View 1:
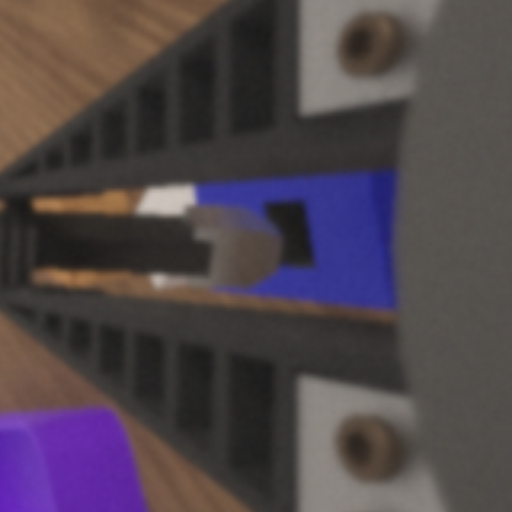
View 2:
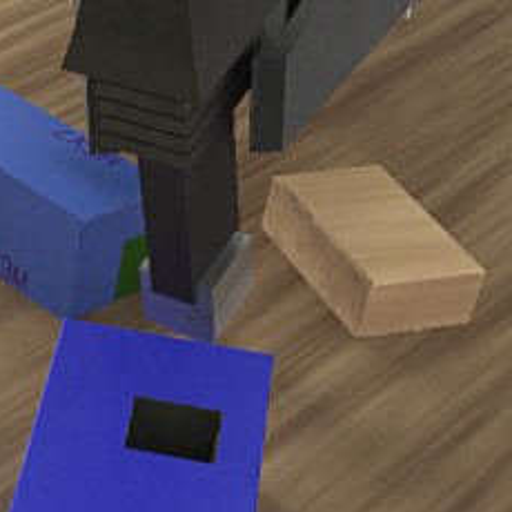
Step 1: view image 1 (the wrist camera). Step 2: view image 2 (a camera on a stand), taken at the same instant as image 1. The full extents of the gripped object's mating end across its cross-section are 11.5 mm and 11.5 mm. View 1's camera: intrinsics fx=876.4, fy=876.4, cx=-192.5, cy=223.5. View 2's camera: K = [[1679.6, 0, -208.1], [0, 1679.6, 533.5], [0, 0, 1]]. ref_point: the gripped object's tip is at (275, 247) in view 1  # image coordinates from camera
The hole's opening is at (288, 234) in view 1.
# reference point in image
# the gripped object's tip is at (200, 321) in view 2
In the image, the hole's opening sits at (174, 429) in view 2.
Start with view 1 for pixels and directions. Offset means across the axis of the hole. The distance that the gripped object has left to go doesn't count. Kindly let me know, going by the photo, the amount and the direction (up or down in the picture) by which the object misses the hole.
Down, 2.1 mm
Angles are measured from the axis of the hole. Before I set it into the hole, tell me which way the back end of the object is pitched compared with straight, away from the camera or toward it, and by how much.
Away from the camera by 15.2°
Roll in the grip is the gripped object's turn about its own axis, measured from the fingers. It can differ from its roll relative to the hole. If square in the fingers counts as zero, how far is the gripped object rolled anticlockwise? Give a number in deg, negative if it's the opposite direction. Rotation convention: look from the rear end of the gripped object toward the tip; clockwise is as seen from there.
-23.4
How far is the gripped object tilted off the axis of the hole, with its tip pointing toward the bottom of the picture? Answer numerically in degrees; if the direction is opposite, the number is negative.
13.1
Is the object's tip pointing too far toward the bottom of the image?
Yes
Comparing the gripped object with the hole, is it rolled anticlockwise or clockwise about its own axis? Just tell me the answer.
clockwise
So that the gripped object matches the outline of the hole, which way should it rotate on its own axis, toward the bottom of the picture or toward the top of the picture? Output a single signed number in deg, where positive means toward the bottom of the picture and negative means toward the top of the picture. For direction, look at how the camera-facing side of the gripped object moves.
-22.1
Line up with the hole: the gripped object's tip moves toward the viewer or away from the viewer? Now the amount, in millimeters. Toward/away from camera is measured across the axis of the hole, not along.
away, 12.4 mm
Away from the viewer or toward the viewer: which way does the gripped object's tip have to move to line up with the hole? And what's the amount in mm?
away, 12.4 mm
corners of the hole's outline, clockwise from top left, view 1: (263, 202), (304, 200), (316, 268), (274, 266)
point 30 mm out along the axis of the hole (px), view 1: (143, 260)
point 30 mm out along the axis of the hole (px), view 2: (212, 256)
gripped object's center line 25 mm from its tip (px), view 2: (191, 202)
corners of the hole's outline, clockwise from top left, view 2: (135, 395), (222, 411), (214, 464), (124, 447)
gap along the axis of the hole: 11.1 mm
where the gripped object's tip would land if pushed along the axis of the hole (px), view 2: (187, 381)
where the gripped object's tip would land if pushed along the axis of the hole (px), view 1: (332, 237)
